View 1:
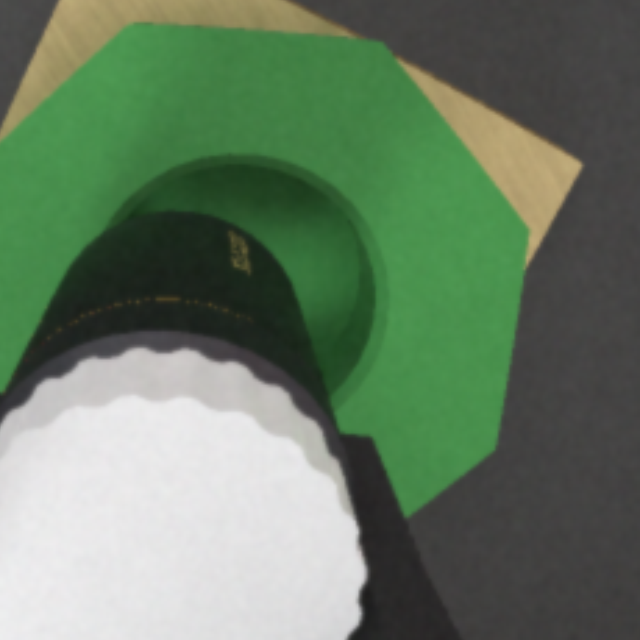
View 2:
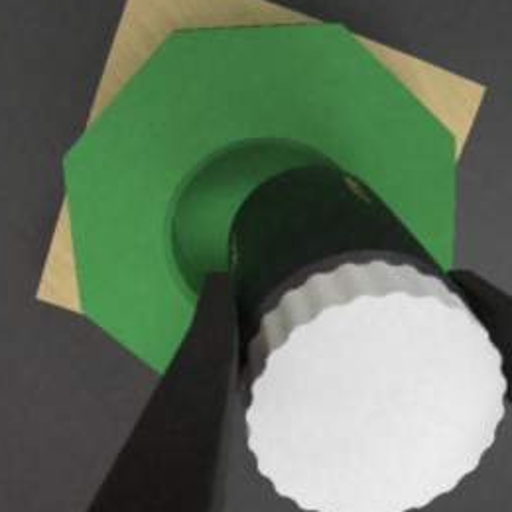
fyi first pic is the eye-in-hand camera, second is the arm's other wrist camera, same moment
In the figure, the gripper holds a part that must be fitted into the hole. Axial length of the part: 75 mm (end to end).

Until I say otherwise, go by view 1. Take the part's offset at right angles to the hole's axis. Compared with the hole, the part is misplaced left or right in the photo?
Left
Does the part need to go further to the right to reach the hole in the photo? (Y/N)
Y
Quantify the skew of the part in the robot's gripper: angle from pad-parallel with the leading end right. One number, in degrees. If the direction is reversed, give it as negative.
0.0
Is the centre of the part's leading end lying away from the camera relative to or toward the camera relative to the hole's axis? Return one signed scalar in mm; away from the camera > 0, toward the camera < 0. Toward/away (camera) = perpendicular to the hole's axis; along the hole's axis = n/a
0.6
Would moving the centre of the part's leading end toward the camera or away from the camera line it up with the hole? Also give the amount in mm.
0.6 mm toward
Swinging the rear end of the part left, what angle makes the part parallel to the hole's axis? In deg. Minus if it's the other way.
0.0
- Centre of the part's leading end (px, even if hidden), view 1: (176, 331)
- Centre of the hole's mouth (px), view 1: (237, 306)
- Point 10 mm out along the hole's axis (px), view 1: (239, 324)
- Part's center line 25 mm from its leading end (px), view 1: (171, 388)
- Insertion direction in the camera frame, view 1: [0.02, -0.32, 0.95]
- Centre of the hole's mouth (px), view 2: (265, 238)
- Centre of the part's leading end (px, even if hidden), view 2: (310, 245)
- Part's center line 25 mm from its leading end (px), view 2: (326, 284)
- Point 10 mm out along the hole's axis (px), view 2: (268, 251)
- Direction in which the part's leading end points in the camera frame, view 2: [0.00, -0.27, 0.96]
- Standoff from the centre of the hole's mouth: 11.4 mm
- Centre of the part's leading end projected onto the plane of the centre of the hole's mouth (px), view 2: (304, 231)
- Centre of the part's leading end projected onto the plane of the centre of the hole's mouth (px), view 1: (178, 310)
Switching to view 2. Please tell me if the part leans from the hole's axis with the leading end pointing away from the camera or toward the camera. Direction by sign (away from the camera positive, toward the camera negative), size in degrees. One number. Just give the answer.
0.0
